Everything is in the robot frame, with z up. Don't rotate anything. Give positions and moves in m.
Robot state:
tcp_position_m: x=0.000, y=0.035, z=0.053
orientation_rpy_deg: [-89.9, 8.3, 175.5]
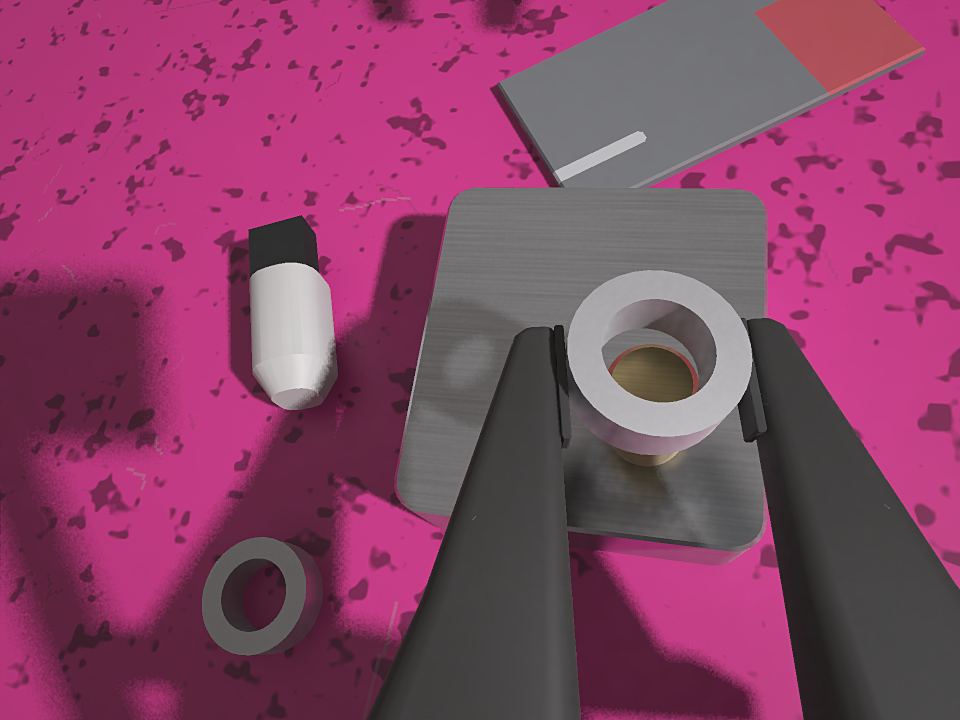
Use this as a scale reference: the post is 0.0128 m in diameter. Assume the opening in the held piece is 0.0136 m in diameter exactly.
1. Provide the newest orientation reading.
[-89.9, 8.3, 175.5]
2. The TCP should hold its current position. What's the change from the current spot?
x=0.000, y=0.000, z=0.000
